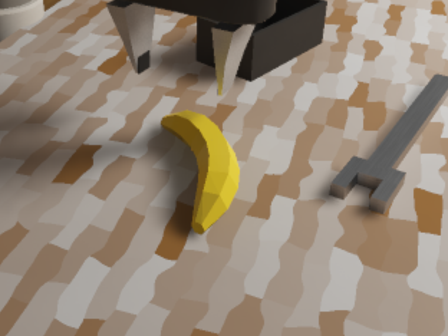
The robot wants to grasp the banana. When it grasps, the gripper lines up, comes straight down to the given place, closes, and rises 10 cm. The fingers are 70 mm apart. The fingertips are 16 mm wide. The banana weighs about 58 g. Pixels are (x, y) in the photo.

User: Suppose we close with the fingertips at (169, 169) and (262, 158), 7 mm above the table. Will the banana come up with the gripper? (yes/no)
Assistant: yes
